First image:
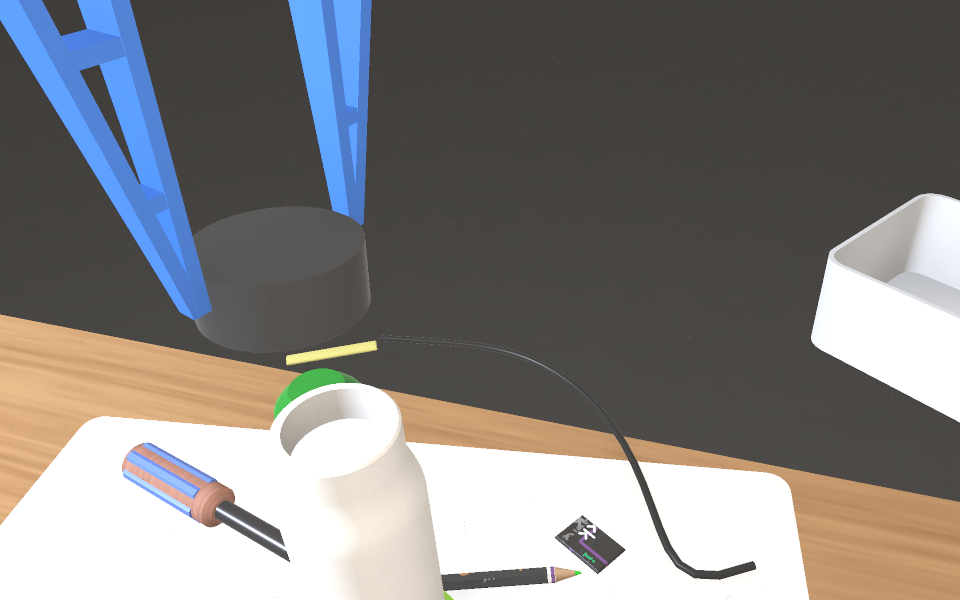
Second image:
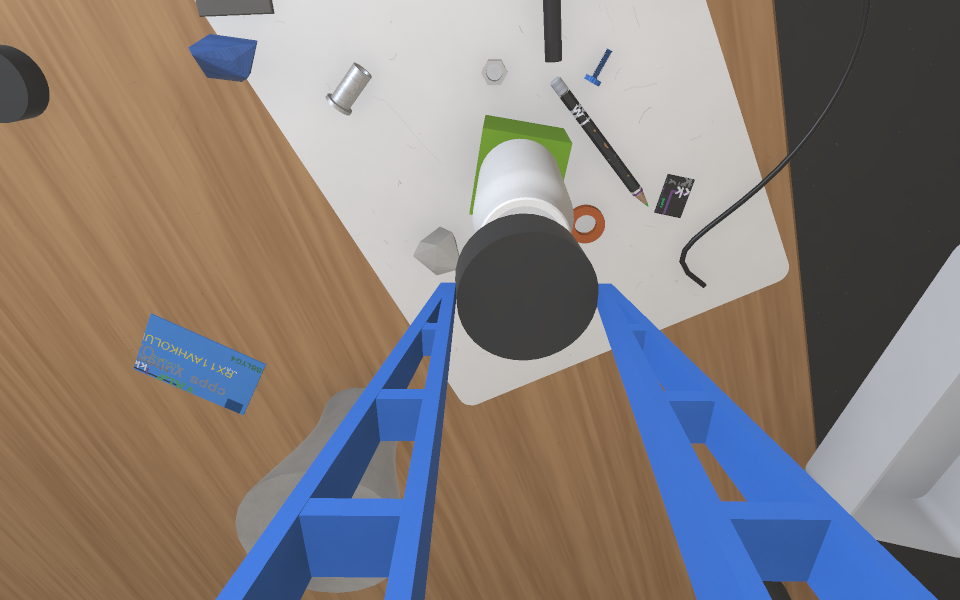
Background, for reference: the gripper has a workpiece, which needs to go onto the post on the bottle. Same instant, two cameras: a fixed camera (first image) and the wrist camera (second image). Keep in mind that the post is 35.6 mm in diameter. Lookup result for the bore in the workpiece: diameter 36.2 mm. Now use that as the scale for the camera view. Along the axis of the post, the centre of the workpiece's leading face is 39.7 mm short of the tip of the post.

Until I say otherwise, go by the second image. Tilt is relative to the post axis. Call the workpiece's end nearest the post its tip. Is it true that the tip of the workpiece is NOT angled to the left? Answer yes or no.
no
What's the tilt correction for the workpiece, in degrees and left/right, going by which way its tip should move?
6° right
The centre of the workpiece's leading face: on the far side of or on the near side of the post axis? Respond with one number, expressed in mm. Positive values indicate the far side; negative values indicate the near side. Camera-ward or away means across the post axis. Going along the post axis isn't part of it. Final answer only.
-4.5
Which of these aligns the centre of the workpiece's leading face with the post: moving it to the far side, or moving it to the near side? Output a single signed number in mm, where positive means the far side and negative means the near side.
4.5
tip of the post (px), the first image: (334, 425)
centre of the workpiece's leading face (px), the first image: (284, 305)
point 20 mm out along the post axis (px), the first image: (321, 368)
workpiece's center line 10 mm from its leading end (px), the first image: (278, 268)
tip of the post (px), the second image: (525, 243)
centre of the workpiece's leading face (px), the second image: (520, 276)
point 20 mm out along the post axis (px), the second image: (527, 263)
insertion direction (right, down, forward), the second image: [0.03, -0.44, 0.90]
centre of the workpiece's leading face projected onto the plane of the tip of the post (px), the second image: (517, 232)
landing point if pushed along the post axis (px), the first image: (315, 425)
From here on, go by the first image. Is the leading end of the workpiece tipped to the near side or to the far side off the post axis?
near side
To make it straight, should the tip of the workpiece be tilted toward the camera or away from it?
The tip should be tilted 4° away from the camera.
